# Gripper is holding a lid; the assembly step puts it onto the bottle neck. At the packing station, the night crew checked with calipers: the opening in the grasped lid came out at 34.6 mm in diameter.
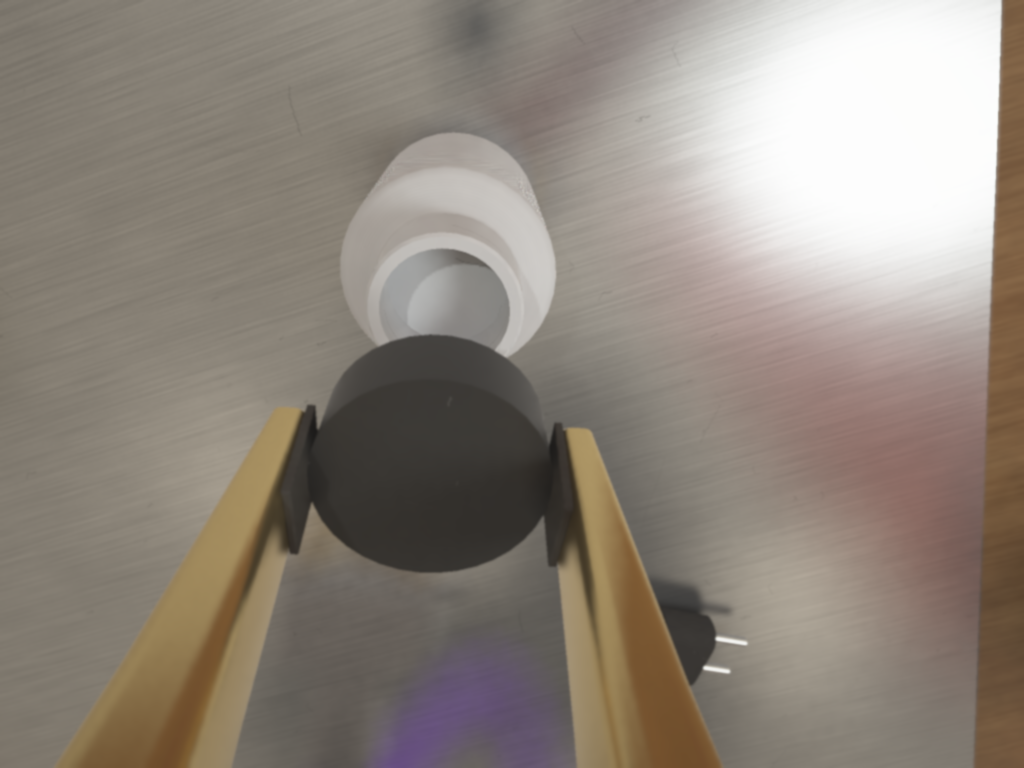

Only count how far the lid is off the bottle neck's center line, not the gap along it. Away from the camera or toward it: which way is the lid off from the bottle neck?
away
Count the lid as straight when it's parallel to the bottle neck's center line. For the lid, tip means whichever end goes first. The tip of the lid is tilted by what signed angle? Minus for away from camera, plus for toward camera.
+2°
